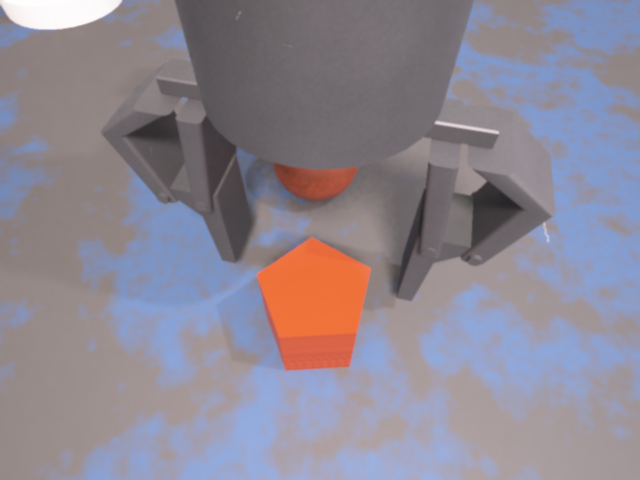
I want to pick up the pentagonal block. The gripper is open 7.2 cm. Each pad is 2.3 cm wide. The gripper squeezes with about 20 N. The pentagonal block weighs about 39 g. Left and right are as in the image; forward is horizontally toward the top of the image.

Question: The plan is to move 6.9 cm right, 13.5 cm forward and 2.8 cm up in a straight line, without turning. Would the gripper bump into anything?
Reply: Yes
